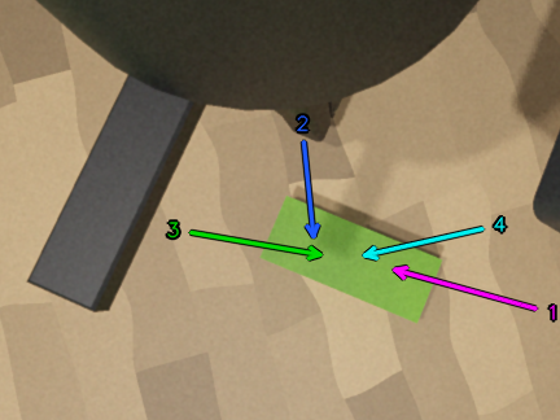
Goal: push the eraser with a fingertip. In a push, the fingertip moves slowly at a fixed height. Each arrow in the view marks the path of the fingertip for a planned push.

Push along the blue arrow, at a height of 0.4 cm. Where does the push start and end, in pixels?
From [303, 142] to [313, 236]

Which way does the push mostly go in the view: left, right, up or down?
down

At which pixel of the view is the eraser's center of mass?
[351, 259]

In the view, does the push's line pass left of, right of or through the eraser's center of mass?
Left of it

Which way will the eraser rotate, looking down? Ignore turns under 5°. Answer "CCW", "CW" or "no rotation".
CCW
